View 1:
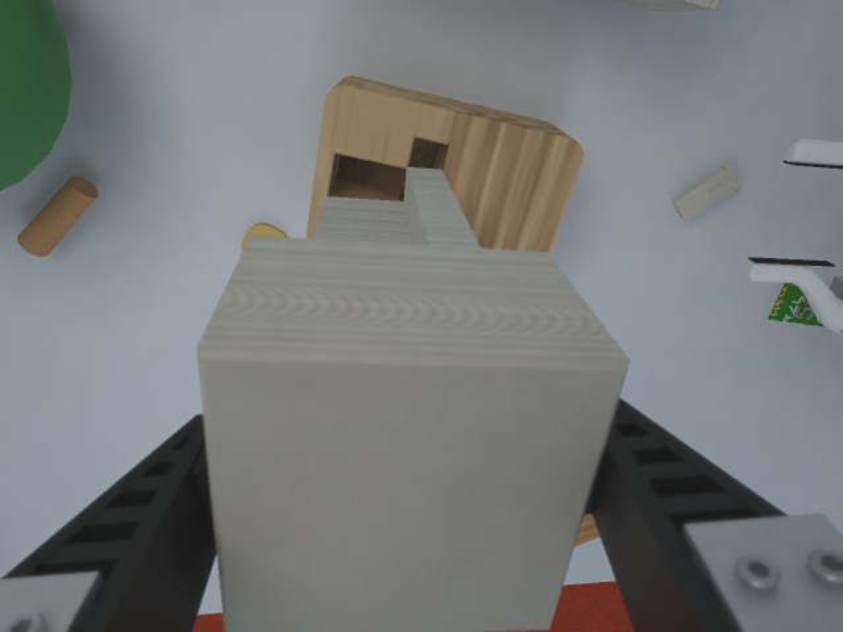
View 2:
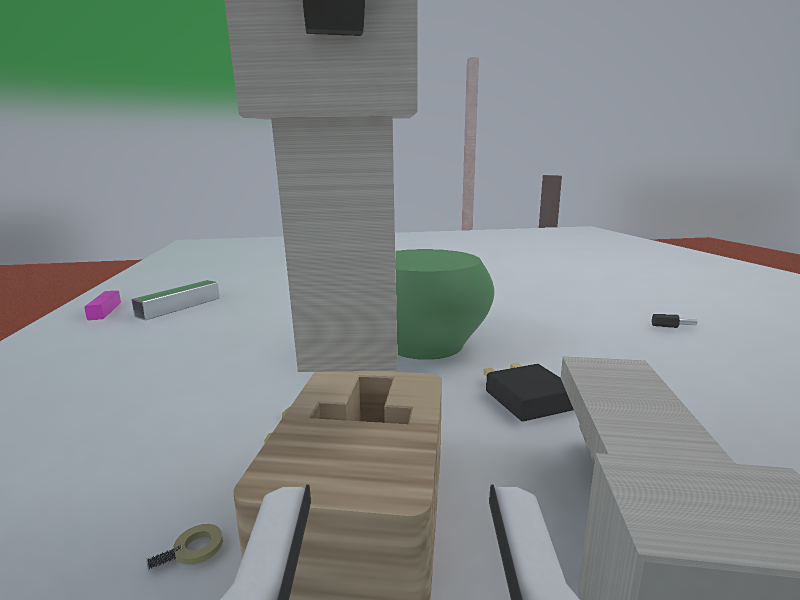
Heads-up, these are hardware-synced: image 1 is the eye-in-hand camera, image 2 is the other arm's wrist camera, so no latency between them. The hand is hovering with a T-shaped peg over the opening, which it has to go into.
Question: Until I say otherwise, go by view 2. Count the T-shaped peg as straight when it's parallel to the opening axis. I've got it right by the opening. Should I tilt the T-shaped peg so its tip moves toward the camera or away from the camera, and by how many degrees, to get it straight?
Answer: Tip toward the camera, 4°
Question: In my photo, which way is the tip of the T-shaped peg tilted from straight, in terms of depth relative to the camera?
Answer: Away from the camera
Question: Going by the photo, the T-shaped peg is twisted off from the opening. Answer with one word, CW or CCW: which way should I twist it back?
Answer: CW
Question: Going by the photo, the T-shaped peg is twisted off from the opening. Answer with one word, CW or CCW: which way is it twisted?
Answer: CCW
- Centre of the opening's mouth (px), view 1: (384, 187)
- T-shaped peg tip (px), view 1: (379, 221)
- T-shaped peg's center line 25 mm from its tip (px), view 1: (381, 246)
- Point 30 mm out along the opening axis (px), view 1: (381, 209)
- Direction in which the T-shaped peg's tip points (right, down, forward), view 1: [-0.09, -0.46, 0.88]
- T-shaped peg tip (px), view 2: (352, 349)
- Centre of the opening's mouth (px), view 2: (368, 396)
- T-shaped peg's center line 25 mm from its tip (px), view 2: (349, 297)
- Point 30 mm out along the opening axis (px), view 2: (366, 336)
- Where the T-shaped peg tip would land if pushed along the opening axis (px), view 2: (354, 395)
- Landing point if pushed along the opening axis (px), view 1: (381, 203)
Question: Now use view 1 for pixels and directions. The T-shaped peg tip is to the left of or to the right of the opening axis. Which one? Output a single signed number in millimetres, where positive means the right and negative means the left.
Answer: 0
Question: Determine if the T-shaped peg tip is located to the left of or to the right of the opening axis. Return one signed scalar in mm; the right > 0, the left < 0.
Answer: 0
